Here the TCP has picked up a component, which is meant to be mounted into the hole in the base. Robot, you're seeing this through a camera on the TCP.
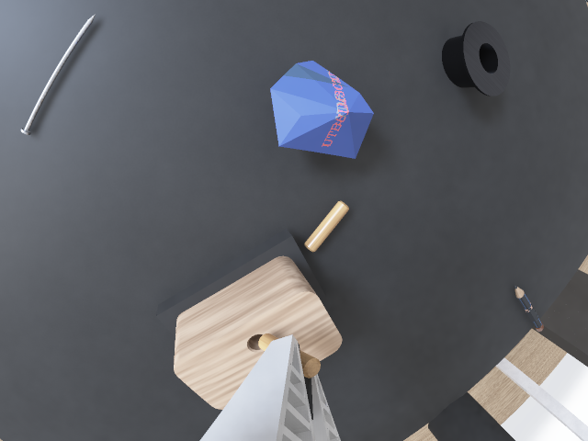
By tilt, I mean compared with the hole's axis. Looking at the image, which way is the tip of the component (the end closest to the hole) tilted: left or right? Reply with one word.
left

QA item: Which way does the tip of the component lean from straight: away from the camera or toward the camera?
The tip leans 10° away from the camera.

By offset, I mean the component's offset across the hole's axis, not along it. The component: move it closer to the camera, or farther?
Farther

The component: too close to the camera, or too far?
Too close

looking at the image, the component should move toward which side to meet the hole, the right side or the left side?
the left side

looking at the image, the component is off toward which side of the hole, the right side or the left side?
the right side
